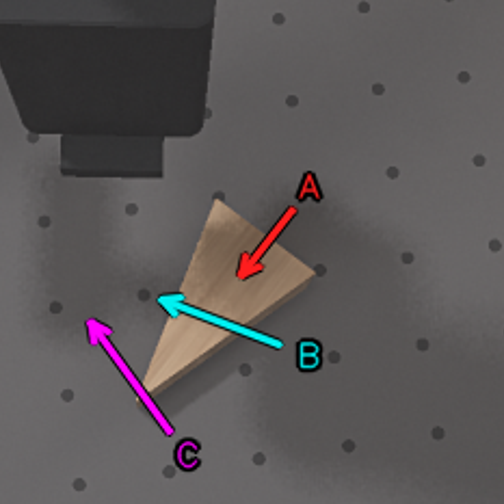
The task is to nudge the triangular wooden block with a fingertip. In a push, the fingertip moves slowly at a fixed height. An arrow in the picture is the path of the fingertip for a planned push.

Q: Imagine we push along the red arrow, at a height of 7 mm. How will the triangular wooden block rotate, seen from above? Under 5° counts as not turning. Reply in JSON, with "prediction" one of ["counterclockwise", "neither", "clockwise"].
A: {"prediction": "neither"}
